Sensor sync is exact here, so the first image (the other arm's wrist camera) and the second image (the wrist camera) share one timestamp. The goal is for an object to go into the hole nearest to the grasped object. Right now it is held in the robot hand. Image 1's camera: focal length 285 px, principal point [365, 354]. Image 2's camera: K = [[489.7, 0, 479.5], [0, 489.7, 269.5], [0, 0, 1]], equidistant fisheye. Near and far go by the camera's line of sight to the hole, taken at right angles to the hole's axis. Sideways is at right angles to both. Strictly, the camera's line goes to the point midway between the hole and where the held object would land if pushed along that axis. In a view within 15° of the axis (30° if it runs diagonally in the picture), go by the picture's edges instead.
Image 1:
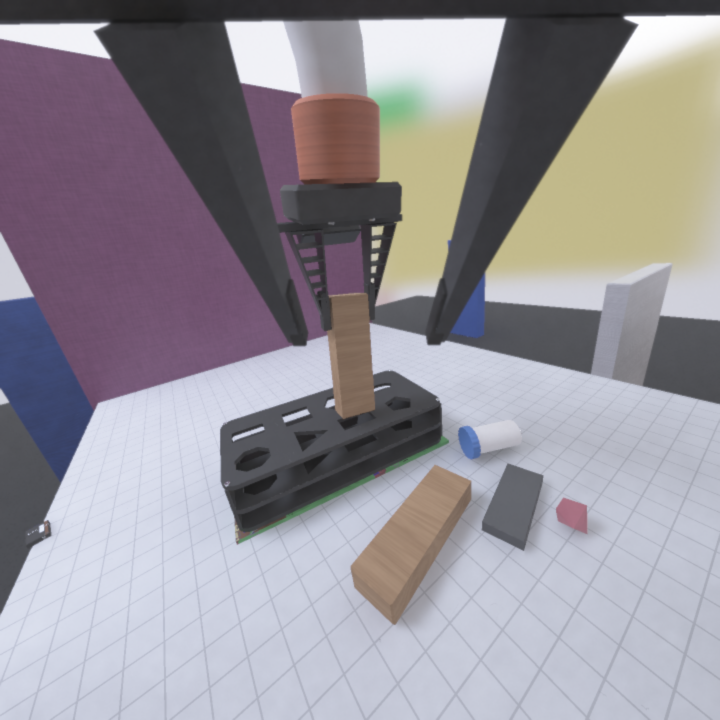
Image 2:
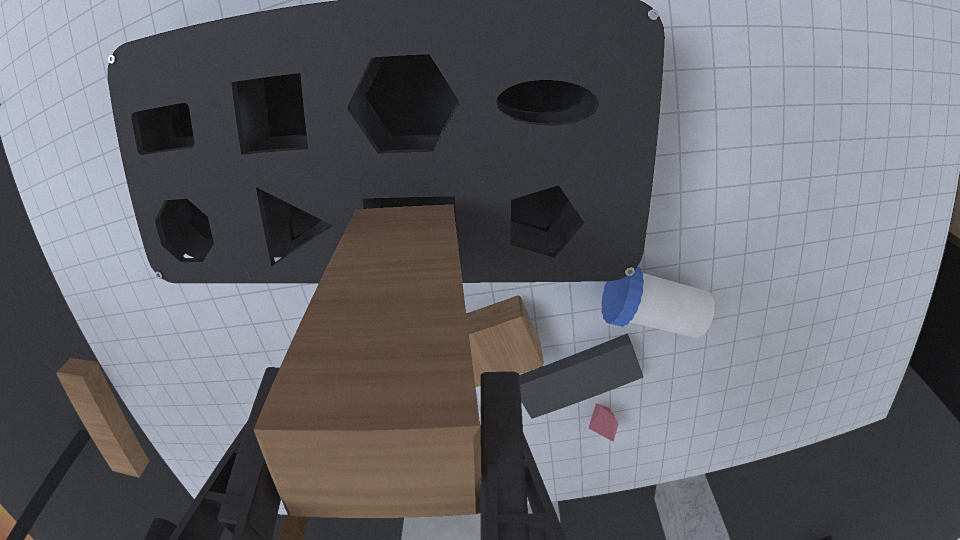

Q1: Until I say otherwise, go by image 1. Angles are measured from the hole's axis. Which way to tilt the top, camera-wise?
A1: Toward the camera.

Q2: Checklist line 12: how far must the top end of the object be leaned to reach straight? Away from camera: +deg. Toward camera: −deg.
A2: -5.2°

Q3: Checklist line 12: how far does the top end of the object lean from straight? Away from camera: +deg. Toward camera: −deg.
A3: 5.2°

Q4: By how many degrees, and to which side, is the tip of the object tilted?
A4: 3.5° to the left

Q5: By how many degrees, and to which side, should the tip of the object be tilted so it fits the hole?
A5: 3.5° to the right
